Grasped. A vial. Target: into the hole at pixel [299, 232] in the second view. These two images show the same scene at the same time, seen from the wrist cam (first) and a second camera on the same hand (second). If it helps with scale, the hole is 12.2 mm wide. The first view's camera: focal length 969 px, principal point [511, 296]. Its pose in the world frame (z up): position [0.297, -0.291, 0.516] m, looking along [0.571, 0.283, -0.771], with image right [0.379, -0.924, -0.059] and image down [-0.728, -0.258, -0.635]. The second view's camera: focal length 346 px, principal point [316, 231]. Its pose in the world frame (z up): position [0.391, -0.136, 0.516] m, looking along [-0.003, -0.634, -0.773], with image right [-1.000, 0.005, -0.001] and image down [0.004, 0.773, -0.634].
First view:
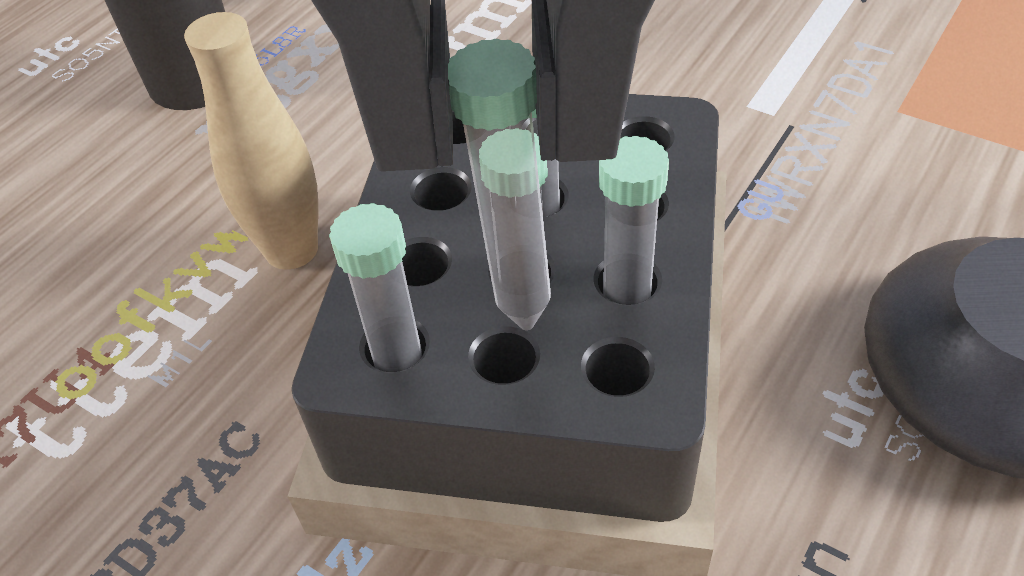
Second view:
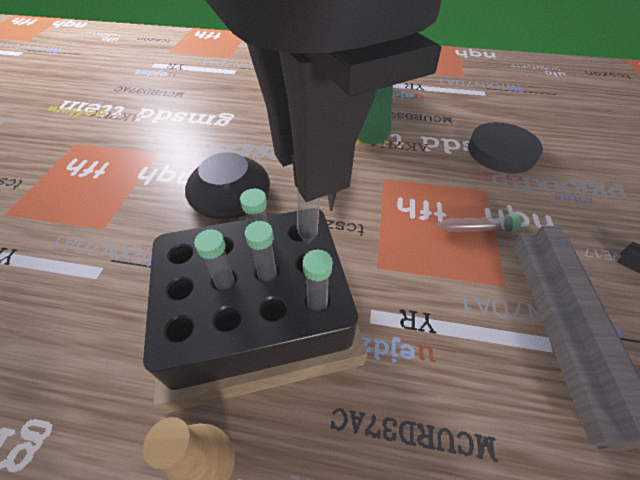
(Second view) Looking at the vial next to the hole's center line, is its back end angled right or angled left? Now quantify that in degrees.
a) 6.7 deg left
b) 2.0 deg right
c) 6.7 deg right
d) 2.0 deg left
b

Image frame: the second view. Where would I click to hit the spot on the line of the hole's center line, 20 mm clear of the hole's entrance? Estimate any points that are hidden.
[298, 207]

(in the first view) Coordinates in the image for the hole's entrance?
[617, 366]

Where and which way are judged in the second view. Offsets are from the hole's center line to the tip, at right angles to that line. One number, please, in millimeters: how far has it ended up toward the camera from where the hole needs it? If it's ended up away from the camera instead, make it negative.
+16.3 mm

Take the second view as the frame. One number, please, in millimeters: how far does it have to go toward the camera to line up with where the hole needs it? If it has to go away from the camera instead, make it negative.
-16.3 mm

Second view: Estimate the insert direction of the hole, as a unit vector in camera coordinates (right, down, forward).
[0.00, 0.63, 0.77]

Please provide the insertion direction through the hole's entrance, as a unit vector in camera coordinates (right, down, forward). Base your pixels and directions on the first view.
[0.06, 0.63, 0.77]

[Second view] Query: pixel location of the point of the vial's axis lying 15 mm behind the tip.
[308, 223]

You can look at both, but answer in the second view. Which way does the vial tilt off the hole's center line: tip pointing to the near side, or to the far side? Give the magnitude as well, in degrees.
1.7 deg to the far side

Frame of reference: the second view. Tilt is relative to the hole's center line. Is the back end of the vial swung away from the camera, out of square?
No

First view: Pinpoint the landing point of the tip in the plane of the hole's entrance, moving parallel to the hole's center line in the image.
[529, 362]

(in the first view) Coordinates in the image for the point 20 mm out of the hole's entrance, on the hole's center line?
[620, 299]

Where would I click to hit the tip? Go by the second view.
[307, 241]

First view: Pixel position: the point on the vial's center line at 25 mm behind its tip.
[513, 233]

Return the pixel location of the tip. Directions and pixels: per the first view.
[527, 324]

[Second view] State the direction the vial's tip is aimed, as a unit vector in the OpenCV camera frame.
[-0.04, 0.61, 0.79]

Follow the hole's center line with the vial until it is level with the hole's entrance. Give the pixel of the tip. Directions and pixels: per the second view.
[307, 255]

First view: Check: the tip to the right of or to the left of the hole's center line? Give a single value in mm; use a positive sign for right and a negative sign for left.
-16.7

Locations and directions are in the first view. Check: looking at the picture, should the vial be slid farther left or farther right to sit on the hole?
Farther right
